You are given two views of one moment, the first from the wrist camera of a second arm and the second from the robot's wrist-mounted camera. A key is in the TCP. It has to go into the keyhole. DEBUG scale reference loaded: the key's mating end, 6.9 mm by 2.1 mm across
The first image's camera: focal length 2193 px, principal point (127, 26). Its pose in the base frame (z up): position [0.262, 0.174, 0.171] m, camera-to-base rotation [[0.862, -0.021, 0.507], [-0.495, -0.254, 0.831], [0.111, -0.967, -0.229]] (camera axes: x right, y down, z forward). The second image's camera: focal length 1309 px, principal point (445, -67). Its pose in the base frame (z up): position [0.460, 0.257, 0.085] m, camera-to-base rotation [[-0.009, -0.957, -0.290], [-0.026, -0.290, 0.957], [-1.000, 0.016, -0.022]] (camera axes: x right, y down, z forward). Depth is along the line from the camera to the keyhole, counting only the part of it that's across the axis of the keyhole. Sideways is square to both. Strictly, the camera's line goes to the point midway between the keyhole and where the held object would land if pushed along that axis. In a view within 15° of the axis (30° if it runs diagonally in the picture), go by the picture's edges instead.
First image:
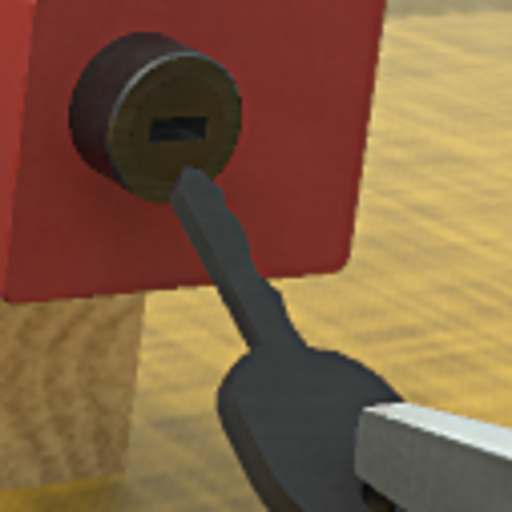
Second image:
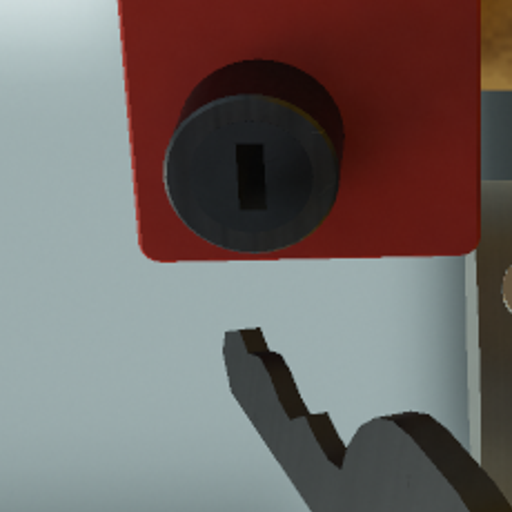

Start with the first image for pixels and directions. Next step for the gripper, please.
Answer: Swing the key's tail end 25.0° up in the image and 14.1° toward the camera, pivoting on its tip. Roll it 10.9° counterclockwise, as seen from its tail end. Shift the key 3.9 mm up in the image and 7.7 mm away from the camera. Then slide it straight in.

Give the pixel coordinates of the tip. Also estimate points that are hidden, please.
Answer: (186, 174)

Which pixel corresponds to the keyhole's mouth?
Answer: (177, 129)

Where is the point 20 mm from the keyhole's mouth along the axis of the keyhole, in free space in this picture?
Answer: (272, 183)

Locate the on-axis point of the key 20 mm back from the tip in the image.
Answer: (264, 316)

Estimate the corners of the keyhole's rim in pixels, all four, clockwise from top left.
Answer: (150, 118), (207, 116), (204, 139), (148, 142)

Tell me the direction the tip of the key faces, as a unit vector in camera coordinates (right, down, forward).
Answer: [-0.38, -0.68, 0.62]

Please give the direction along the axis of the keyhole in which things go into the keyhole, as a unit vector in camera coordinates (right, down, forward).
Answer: [-0.50, -0.25, 0.83]

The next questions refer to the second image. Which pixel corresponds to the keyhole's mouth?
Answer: (251, 177)

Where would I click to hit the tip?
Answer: (234, 340)

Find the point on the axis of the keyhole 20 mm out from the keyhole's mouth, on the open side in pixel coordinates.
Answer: (225, 281)

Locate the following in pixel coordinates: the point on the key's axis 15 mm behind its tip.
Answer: (298, 430)

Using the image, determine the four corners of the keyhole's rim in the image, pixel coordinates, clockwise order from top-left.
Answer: (235, 143), (263, 143), (266, 210), (239, 210)

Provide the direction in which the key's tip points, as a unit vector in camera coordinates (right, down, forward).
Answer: [-0.50, -0.25, 0.83]

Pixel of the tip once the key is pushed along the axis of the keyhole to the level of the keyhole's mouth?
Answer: (253, 250)

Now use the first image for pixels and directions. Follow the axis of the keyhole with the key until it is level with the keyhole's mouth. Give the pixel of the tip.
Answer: (113, 130)

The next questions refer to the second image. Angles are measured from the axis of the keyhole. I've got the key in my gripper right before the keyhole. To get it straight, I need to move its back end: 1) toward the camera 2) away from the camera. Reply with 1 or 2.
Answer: 2

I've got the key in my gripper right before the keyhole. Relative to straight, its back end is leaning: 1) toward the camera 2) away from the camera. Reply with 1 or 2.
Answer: 1
